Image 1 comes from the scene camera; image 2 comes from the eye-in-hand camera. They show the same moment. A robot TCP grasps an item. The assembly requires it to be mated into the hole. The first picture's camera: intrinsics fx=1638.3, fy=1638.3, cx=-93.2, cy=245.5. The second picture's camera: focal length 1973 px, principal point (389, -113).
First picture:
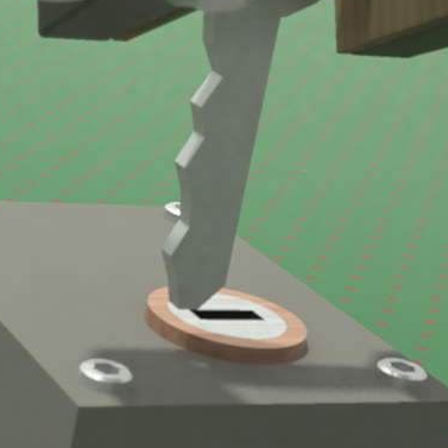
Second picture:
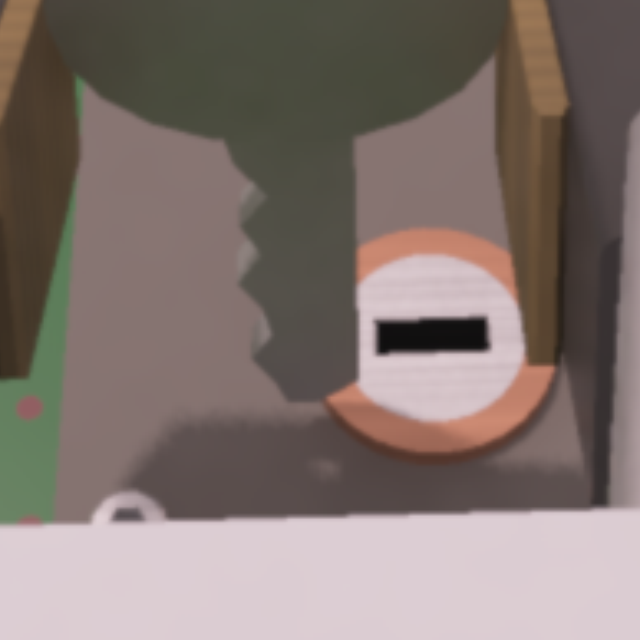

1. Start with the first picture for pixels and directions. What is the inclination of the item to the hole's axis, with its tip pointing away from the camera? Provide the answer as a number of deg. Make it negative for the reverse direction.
1
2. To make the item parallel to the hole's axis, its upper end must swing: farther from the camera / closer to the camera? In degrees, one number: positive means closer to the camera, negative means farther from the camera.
-1
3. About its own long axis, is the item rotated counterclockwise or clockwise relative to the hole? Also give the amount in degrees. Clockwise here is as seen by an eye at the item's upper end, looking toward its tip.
clockwise, 1 degree
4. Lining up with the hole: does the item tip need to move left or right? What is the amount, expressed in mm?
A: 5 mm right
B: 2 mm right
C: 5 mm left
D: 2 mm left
A
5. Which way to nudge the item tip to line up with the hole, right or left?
right
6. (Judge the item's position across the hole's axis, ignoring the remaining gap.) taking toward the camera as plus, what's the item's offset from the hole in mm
+10 mm
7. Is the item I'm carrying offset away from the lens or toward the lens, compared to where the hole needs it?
It's offset toward the lens.
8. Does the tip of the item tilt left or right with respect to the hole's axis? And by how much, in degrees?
right, 1 degree
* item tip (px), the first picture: (183, 305)
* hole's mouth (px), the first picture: (226, 315)
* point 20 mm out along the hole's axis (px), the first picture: (262, 156)
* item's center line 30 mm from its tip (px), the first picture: (234, 49)
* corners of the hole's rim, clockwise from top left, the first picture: (188, 309), (252, 310), (265, 320), (200, 320)
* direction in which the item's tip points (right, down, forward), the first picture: [-0.13, 0.93, 0.34]
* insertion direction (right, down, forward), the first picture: [-0.14, 0.93, 0.33]
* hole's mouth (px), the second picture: (432, 335)
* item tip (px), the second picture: (304, 386)
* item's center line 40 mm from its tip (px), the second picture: (281, 55)
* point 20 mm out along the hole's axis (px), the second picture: (441, 191)
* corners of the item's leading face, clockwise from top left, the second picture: (287, 371), (320, 370), (321, 401), (287, 402)
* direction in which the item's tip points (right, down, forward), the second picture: [0.00, 0.67, 0.74]
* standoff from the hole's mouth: 4 mm
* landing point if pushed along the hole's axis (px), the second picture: (304, 410)
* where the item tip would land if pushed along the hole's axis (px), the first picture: (176, 334)
